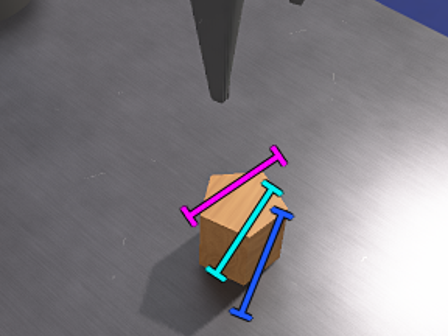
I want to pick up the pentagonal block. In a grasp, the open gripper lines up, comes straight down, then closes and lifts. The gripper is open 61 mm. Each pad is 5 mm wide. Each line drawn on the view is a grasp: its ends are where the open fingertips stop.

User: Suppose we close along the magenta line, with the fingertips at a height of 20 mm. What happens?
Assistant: A finger catches its edge, and pushes it aside.
